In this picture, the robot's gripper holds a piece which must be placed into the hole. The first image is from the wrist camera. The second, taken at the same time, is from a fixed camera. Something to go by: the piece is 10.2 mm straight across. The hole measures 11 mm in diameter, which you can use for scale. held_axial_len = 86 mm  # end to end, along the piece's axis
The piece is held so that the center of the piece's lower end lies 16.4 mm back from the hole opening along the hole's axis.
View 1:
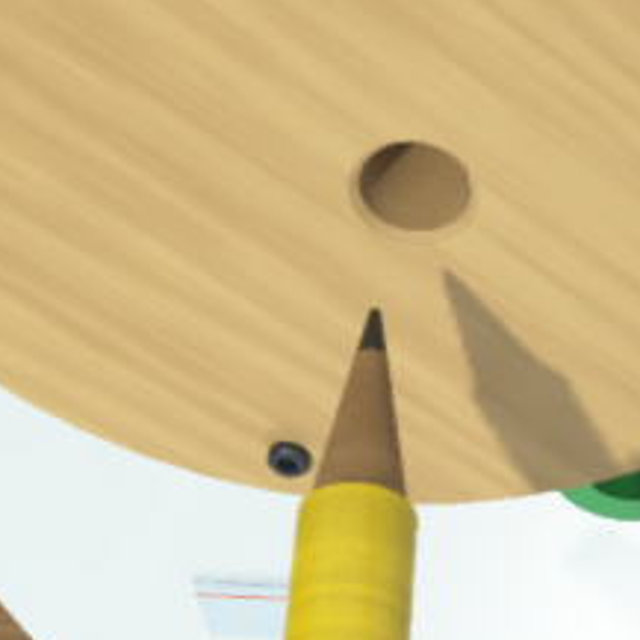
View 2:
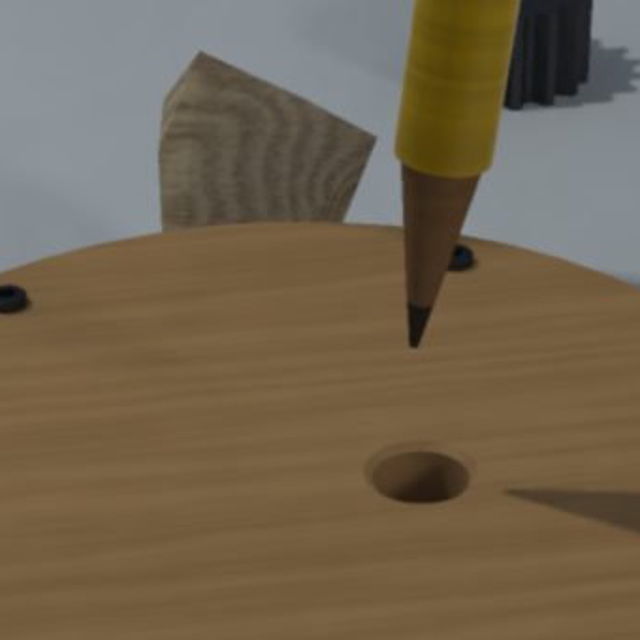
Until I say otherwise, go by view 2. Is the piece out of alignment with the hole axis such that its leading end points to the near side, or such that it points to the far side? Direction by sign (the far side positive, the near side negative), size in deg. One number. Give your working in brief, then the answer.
If it were straight, the piece would be seen about 59° from end-on
It's seen about 61° from end-on
Its back end leans 61 - 59 = 2° to the far side, so its leading end points to the near side
Final answer: -2
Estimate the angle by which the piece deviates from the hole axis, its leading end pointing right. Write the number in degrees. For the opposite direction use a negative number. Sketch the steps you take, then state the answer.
Leading end at (413, 346)
30 mm back along its center line: (454, 84)
If it were straight, that would be at (417, 85)
The difference has a component of 36.7 px right
At about 10.08 px/mm, that's 36.7 / 10.08 = 3.6 mm
Its back end leans asin(3.6 / 30) = 7° that way, so its leading end points left
Final answer: -7
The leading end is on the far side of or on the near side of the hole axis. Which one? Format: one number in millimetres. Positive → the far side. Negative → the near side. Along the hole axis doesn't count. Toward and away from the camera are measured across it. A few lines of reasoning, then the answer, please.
View 2: leading end at (413, 346), hole at (420, 471)
View 1: leading end at (375, 311), hole at (413, 194)
Let g be the gap along the axis, d the offset away from view 2's camera, and s the offset to the right in view 2
s ≈ -1.0 mm
In view 2 it looks 13.5 mm out along the axis: 0.83 g + 0.56 d = 13.5
In view 1 it looks 10.6 mm out along the axis: 0.66 g - 0.58 d + 0.47 s = 10.6
Solving: g = 16.5 mm, d = -0.3 mm
Final answer: -0.3
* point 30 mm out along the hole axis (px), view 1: (359, 429)
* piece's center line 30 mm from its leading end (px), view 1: (350, 597)
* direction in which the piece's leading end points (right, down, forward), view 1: [0.11, -0.86, 0.49]
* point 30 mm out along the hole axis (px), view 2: (424, 231)
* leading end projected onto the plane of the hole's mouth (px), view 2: (412, 473)
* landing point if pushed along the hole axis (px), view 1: (403, 189)
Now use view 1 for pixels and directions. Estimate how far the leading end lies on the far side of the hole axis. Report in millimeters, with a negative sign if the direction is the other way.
-0.4
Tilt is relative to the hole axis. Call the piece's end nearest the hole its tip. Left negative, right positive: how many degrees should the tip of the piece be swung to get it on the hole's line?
6°
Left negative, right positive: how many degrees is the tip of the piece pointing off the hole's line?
-6°
